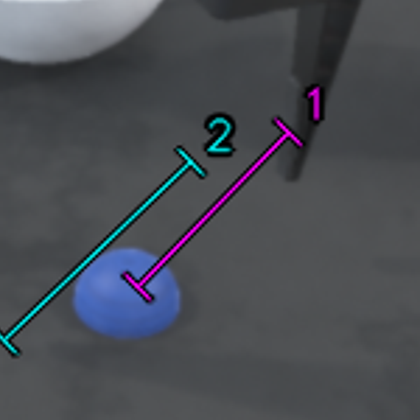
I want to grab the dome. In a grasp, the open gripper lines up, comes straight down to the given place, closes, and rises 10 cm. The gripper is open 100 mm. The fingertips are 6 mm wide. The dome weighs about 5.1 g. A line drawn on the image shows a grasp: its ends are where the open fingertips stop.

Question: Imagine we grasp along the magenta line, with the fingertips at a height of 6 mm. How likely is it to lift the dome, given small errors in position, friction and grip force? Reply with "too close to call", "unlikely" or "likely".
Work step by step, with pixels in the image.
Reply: Open fingertips: (137, 287) and (288, 132)
Way in: a finger hits the dome at (133, 263).
Answer: unlikely
